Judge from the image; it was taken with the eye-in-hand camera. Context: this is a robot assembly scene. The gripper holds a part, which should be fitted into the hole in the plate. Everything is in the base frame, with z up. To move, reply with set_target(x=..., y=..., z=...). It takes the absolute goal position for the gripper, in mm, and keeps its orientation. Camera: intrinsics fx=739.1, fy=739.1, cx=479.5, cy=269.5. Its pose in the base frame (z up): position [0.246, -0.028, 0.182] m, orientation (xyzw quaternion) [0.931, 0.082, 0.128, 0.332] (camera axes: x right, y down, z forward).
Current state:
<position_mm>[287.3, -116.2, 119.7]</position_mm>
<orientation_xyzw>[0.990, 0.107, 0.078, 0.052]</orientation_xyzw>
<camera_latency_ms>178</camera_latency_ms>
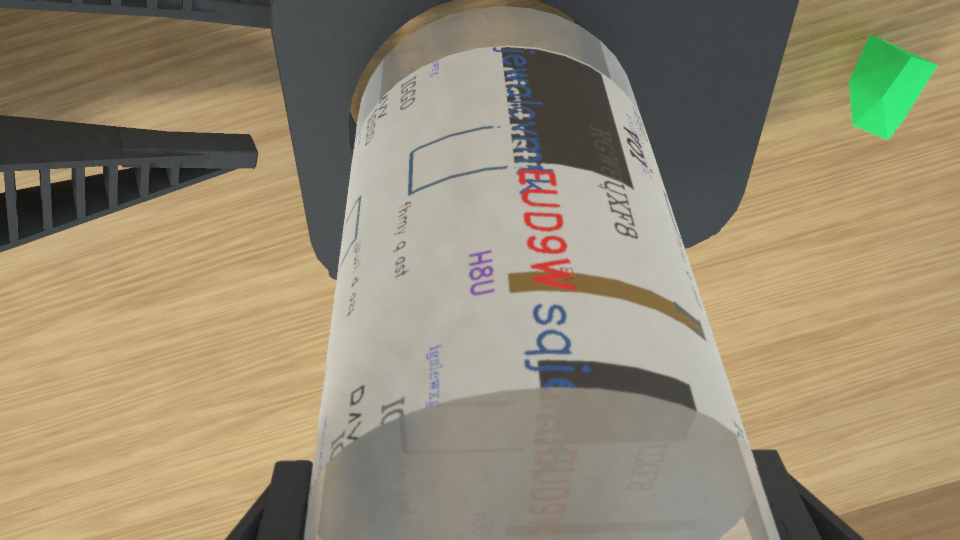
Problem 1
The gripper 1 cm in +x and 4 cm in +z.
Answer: set_target(x=297.3, y=-116.2, z=159.7)
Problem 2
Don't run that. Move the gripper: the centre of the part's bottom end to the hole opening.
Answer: set_target(x=286.4, y=-119.2, z=113.0)
